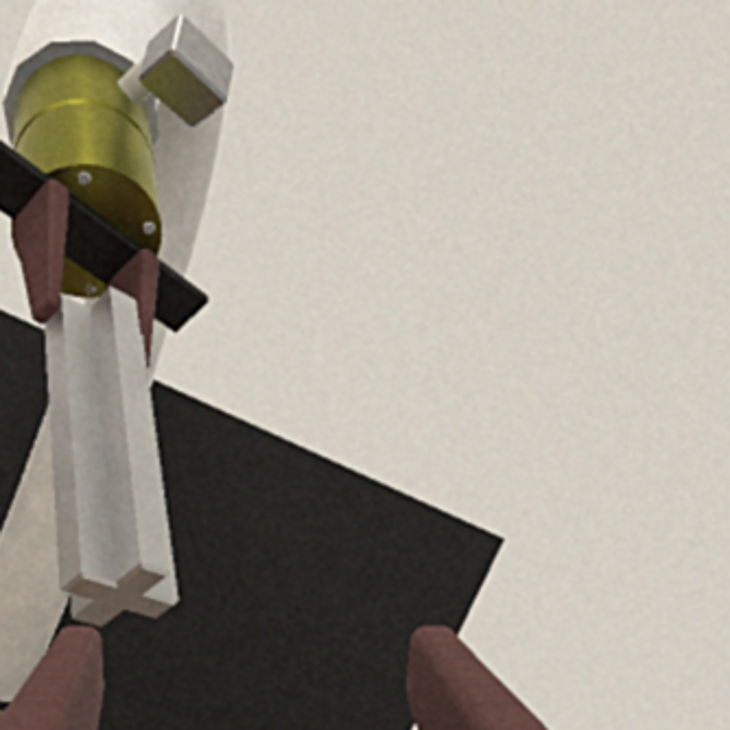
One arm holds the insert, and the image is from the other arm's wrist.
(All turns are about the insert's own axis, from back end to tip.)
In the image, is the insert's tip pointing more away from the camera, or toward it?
Toward
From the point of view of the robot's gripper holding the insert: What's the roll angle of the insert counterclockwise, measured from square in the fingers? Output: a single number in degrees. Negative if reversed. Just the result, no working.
-4
